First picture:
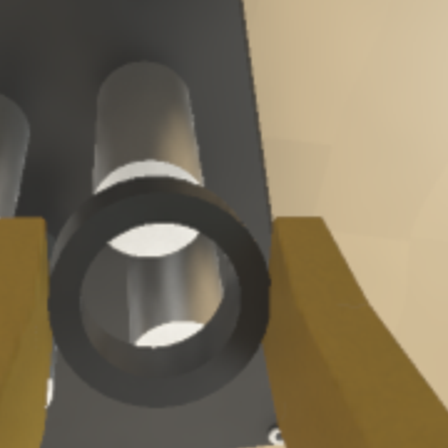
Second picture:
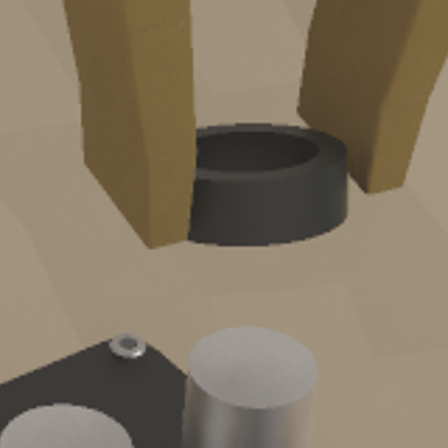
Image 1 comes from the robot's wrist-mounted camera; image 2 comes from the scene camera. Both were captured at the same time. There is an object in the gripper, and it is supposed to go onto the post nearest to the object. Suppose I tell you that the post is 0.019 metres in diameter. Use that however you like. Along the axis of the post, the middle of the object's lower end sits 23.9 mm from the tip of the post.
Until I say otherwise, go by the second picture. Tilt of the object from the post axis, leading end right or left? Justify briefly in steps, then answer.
Leading end at [248, 215]
10 mm back along its center line: [246, 149]
If it were straight, that would be at [253, 158]
The difference has a component of 8.2 px left
At about 7.06 px/mm, that's 8.2 / 7.06 = 1.2 mm
Its back end leans asin(1.2 / 10) = 7° that way, so its leading end points right
=> Right

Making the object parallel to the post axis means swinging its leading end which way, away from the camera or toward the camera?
Away

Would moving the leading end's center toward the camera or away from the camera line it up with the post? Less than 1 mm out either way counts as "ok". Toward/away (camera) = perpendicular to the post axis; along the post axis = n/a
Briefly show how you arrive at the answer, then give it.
The second picture: leading end at [248, 215], post at [253, 366]
The first picture: leading end at [153, 276], post at [149, 210]
Let g be the gap along the axis, d the offset away from the second picture's camera, and s the offset to the right in the second picture
s ≈ -2.9 mm
In the second picture it looks 21.4 mm out along the axis: 0.78 g + 0.62 d = 21.4
In the first picture it looks 9.0 mm out along the axis: 0.56 g - 0.68 d + 0.47 s = 9.0
Solving: g = 23.9 mm, d = 4.4 mm
=> Toward

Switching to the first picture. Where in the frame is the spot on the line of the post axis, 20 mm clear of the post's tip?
[153, 288]

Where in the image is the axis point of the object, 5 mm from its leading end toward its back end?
[156, 289]

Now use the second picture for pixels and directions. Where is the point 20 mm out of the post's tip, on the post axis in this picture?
[264, 257]

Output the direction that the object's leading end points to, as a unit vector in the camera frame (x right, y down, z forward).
[0.04, 0.96, 0.28]

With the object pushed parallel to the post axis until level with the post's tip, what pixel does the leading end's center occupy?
[235, 346]

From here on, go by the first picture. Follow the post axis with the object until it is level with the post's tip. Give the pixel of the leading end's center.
[148, 183]
